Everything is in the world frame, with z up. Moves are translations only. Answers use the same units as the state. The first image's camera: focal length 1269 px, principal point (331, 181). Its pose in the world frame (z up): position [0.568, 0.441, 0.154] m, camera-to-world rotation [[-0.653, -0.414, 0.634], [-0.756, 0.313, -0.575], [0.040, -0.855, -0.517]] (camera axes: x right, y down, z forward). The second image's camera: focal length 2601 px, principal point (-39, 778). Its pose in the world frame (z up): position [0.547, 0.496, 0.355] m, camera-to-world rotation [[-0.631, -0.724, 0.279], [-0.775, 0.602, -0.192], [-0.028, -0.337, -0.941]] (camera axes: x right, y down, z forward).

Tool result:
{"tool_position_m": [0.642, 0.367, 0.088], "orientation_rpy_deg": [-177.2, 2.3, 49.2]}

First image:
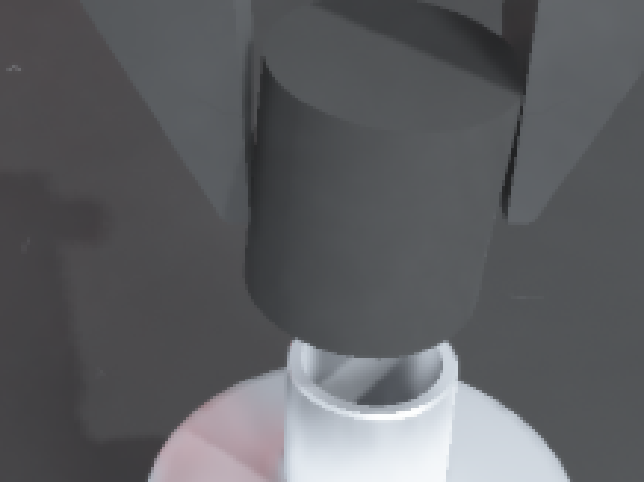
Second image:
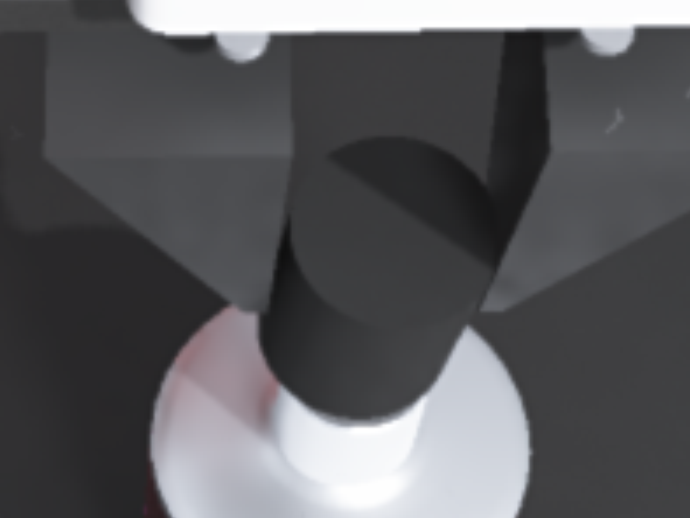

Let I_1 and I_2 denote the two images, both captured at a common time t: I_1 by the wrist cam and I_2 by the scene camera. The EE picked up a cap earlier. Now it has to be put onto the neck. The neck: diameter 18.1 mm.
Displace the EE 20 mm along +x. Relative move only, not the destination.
[0.020, 0.000, 0.000]
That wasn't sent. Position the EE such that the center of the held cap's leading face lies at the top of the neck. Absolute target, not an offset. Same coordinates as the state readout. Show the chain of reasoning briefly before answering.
Now at [0.642, 0.367, 0.088]
Move by [0.000, -0.002, -0.011]
x: 0.642 + 0.000 = 0.642
y: 0.367 - 0.002 = 0.365
z: 0.088 - 0.011 = 0.077
So: [0.642, 0.365, 0.077]
